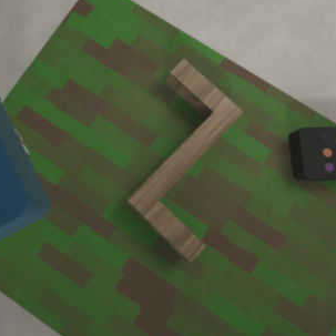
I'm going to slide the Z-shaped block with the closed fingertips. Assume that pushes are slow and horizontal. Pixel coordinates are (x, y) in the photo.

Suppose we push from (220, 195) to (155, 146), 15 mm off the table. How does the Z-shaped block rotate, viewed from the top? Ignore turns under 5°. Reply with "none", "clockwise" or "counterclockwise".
clockwise
